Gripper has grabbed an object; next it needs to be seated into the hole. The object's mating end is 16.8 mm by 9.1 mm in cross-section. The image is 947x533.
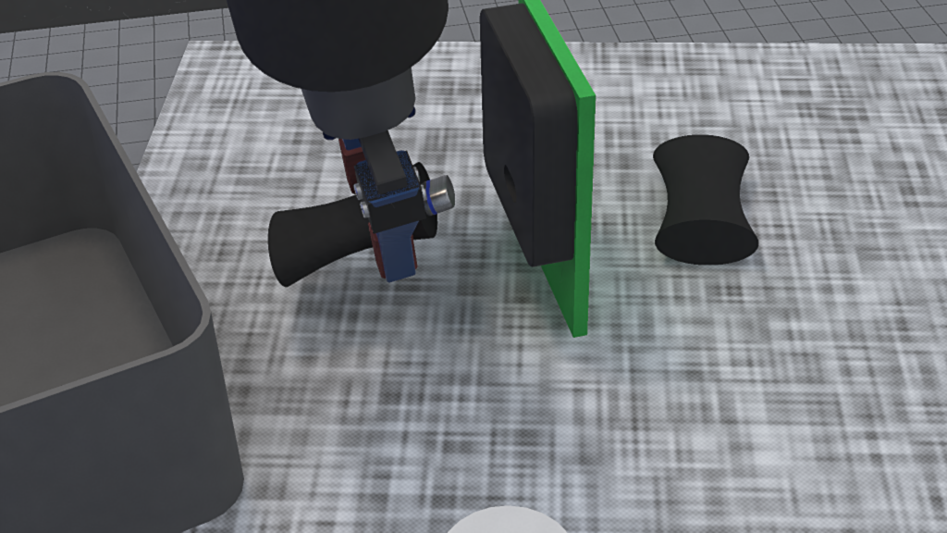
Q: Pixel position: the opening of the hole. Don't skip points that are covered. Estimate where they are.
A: (510, 183)
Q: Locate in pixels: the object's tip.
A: (450, 190)
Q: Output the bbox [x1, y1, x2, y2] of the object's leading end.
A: [446, 174, 454, 206]
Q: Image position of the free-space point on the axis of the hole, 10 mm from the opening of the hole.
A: (484, 188)
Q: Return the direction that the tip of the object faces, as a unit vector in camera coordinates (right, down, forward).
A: [0.93, -0.31, -0.20]
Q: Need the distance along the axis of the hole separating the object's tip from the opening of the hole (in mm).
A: 22.9
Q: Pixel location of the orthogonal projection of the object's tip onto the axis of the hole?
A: (451, 193)
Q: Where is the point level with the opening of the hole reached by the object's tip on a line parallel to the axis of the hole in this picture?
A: (509, 180)
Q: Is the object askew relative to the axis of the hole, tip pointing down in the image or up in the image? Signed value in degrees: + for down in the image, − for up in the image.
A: -9.0
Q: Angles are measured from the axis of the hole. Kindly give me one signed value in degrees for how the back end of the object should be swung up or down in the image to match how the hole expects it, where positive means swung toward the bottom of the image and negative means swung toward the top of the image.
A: -9.0°
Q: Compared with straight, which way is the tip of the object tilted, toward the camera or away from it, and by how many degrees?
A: Toward the camera, 20.9°
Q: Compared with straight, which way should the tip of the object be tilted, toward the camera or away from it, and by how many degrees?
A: Away from the camera, 20.9°
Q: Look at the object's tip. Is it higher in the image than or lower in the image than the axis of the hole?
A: Higher
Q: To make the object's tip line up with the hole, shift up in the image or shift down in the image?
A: Down
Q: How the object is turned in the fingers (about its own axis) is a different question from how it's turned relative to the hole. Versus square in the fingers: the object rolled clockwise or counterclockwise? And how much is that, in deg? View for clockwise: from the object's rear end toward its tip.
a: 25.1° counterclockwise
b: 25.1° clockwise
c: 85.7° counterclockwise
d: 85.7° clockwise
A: a
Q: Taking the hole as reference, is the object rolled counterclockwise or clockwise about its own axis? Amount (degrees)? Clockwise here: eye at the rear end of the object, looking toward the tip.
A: 8.5° counterclockwise
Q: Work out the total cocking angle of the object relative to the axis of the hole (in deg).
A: 22.6
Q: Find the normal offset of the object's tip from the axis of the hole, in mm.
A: 1.1
